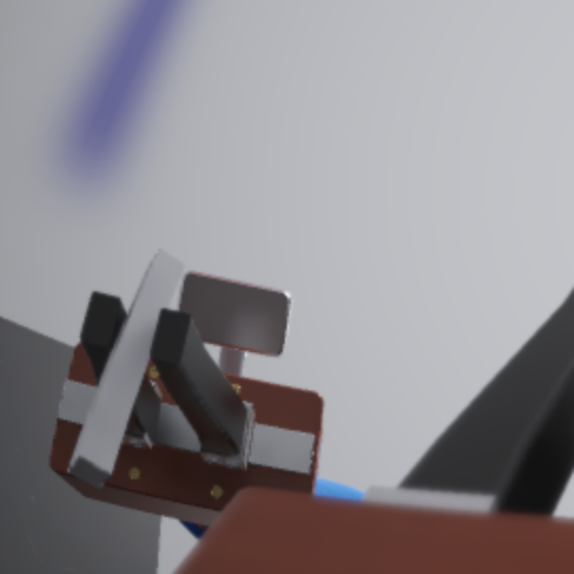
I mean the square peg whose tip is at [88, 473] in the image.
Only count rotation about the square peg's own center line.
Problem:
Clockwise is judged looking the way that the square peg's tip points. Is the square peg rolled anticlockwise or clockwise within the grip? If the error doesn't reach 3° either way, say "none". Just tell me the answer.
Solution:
Anticlockwise
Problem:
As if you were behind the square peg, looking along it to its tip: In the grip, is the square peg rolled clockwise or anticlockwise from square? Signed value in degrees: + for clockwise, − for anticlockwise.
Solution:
-27
